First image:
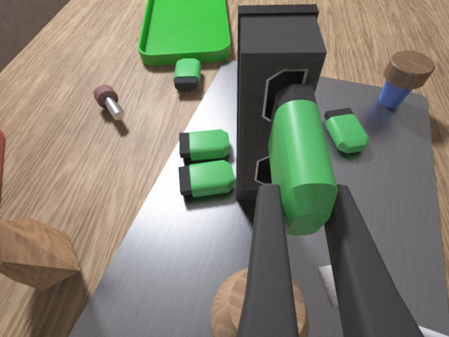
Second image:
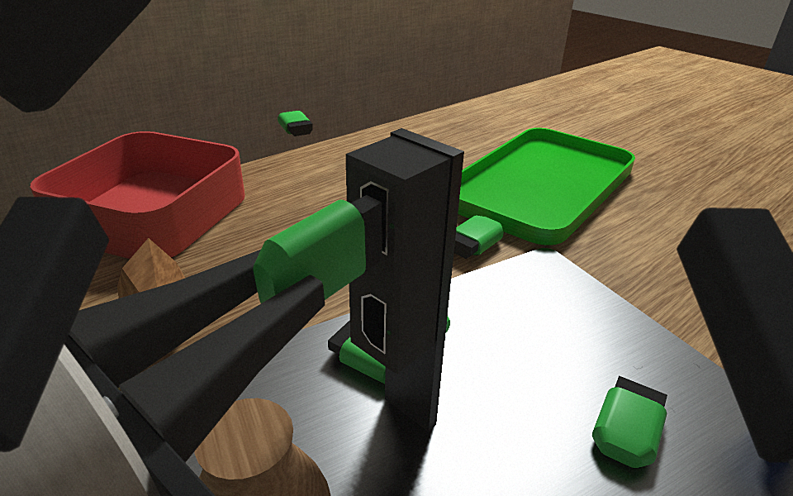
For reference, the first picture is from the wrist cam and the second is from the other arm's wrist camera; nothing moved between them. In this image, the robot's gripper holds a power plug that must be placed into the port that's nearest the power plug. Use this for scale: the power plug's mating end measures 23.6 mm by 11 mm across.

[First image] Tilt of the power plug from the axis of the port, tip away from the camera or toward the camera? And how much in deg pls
4.0° toward
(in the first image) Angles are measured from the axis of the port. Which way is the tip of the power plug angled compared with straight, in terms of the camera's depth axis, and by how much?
Toward the camera, 4.0°
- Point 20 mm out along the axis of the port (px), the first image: [287, 141]
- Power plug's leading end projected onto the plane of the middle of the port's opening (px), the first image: [286, 102]
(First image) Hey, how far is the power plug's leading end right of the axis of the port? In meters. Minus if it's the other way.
+0.0015
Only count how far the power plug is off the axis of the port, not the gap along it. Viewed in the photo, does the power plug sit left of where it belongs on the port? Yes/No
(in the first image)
No
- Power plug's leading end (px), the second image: [370, 225]
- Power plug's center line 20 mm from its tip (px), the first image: [295, 154]
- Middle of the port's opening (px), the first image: [282, 99]
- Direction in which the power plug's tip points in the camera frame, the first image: [0.00, -0.86, 0.51]
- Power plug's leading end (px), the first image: [287, 108]
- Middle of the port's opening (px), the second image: [373, 216]
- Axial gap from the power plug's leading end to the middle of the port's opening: 0.0036 m
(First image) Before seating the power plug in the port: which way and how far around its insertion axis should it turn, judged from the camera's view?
counterclockwise 1.8°
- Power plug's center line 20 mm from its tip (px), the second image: [326, 253]
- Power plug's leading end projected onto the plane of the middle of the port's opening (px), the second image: [377, 221]
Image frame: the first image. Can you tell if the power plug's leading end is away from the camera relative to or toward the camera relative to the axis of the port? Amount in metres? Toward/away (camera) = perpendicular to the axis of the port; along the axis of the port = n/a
0.0017 m away
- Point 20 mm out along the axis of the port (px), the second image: [329, 239]
